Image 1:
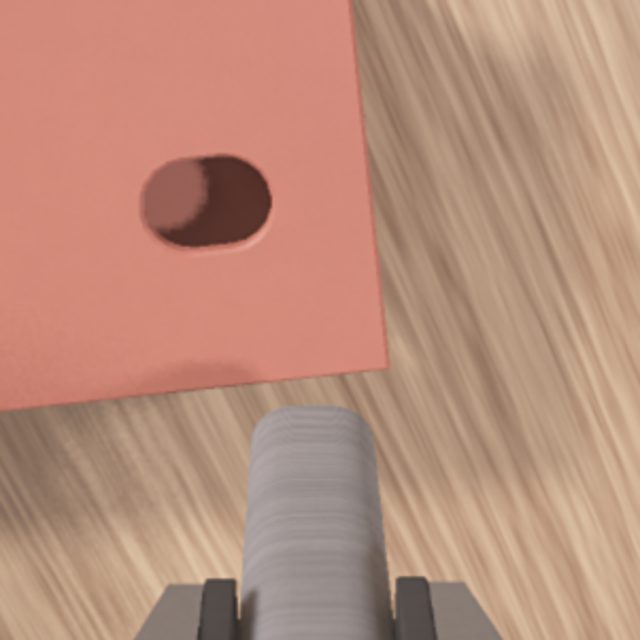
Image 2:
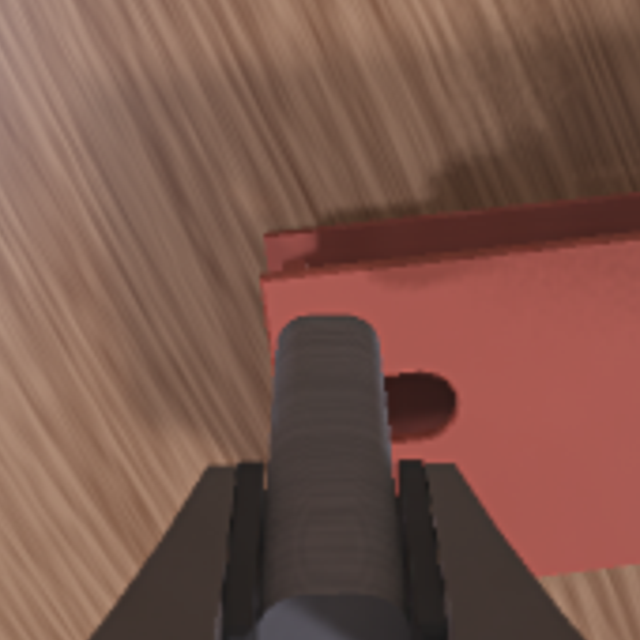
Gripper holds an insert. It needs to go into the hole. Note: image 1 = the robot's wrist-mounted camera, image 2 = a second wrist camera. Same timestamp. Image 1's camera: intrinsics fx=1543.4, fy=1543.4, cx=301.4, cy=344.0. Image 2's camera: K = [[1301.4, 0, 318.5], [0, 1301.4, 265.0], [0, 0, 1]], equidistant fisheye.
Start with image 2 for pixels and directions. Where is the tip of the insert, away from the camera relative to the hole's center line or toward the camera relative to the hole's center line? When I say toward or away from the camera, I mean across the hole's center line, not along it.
Toward
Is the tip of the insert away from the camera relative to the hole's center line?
No
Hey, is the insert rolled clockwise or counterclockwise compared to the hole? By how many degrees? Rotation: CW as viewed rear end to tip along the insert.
Clockwise, 6°
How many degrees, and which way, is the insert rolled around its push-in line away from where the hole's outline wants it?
6° clockwise.
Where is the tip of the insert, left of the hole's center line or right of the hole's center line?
Left
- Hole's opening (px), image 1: [207, 205]
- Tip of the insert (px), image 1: [312, 445]
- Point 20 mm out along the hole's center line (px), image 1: [194, 269]
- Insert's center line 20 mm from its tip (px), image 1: [314, 553]
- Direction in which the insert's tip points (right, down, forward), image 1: [0.00, -0.35, 0.93]
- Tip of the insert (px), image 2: [328, 348]
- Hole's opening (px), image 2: [407, 407]
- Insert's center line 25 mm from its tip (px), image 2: [330, 464]
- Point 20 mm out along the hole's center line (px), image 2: [418, 489]
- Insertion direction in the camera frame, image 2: [0.00, -0.35, 0.93]
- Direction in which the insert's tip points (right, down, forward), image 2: [0.00, -0.35, 0.93]
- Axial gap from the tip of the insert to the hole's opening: 19 mm
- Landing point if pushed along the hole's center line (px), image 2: [326, 282]
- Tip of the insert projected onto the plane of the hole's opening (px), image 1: [311, 367]
